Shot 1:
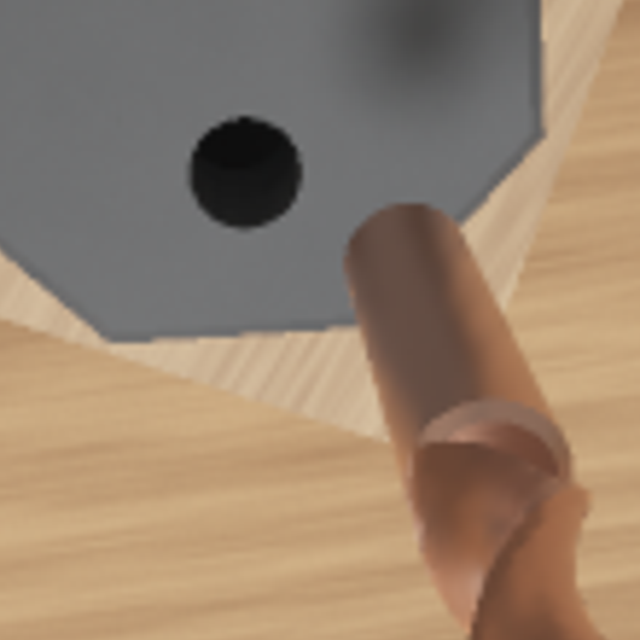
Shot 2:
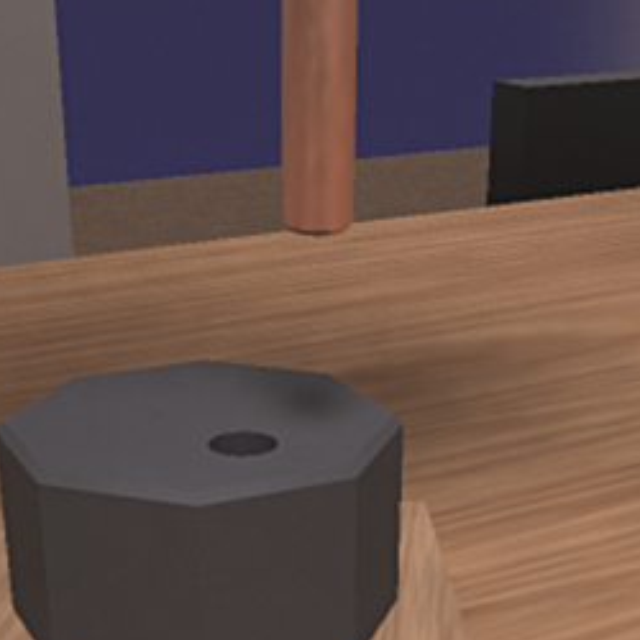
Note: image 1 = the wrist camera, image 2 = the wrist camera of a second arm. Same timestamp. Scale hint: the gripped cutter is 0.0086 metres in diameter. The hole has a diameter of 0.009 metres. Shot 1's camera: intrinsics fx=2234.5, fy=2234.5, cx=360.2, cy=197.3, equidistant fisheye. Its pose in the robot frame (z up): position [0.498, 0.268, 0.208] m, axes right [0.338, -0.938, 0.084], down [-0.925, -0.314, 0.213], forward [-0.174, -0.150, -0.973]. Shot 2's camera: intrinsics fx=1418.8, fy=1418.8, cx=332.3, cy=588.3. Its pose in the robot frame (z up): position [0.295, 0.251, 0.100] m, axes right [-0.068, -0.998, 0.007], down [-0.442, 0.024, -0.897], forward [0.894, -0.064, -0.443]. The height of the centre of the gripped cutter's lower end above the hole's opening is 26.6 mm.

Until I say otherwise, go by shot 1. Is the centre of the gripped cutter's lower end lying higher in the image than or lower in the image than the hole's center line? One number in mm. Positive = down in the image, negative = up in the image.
0.8
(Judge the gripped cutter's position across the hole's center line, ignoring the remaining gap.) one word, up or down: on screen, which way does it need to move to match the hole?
up
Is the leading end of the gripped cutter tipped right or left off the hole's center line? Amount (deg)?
0°
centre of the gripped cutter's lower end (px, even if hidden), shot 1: (406, 261)
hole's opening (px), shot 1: (245, 173)
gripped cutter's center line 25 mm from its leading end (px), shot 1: (450, 377)
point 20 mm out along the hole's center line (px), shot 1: (255, 231)
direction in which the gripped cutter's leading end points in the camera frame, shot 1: [-0.08, -0.24, 0.97]
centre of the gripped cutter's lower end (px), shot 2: (317, 229)
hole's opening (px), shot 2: (243, 443)
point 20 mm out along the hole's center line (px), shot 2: (239, 289)
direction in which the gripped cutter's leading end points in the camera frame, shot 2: [-0.01, 0.89, 0.46]
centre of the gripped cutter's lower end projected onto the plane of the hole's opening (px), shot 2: (317, 435)
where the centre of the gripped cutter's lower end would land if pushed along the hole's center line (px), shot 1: (371, 180)
